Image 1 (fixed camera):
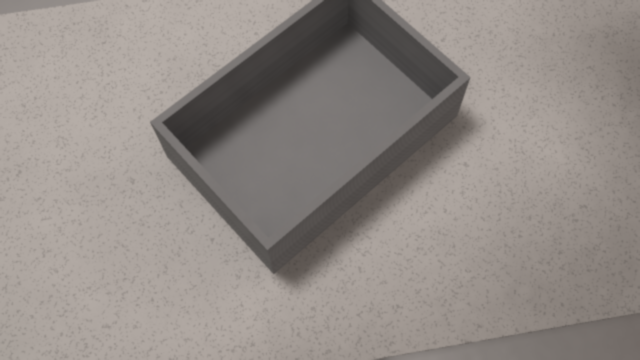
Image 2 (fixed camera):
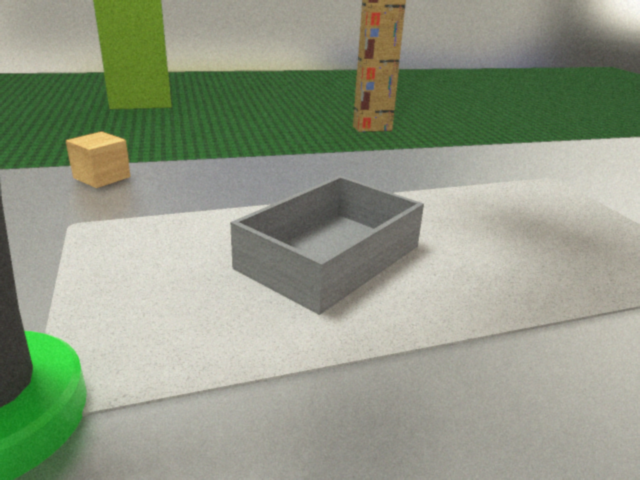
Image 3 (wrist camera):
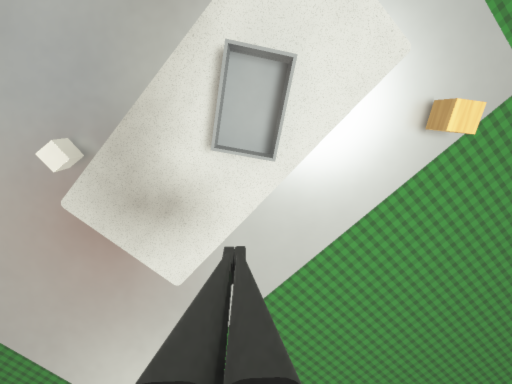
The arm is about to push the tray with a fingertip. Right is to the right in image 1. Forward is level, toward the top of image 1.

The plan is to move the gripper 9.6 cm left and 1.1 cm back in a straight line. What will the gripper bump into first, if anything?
Nothing
